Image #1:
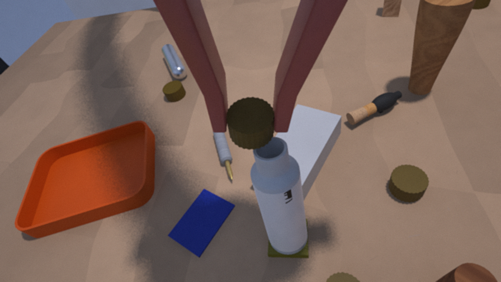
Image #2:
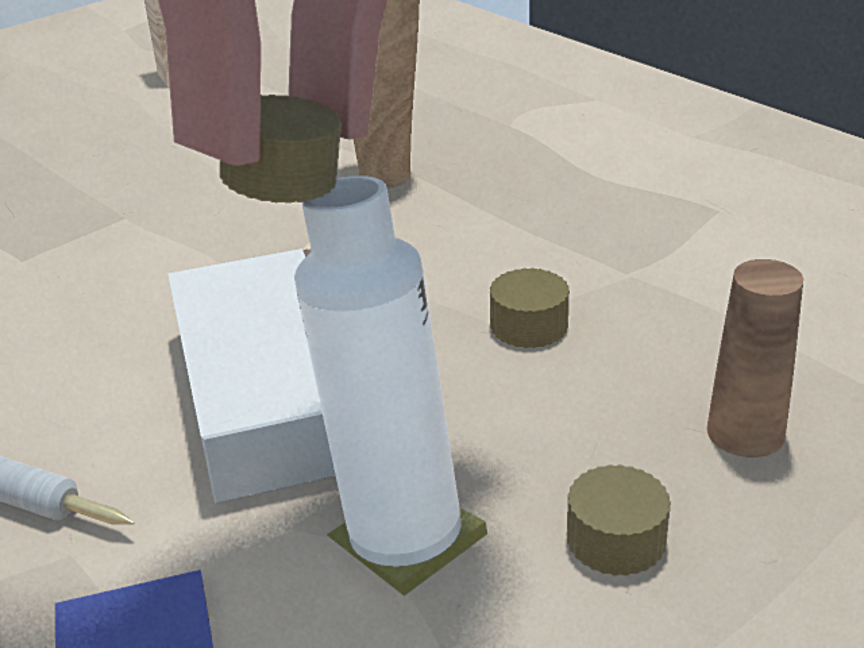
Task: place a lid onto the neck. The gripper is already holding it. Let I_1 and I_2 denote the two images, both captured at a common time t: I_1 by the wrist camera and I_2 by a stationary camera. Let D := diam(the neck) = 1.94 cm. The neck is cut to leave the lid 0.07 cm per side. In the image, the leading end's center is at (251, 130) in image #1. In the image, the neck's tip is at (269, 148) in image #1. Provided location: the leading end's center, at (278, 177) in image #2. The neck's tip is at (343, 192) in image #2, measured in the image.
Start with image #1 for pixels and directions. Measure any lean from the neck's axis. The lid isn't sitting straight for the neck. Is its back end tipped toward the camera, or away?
Toward

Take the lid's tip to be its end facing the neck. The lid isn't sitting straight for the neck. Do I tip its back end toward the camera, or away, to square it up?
Away

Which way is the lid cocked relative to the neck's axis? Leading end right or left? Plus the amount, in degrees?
left, 6°

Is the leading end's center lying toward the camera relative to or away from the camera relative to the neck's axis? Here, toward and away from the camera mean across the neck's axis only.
away
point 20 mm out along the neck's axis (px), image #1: (264, 120)
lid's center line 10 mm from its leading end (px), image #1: (250, 119)
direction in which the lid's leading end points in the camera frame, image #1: [0.06, 0.57, 0.82]
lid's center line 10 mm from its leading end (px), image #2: (280, 135)
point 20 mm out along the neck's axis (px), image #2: (328, 106)
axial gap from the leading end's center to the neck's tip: 5.7 mm
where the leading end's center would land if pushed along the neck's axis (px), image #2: (283, 200)
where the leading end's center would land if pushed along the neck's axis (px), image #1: (253, 138)
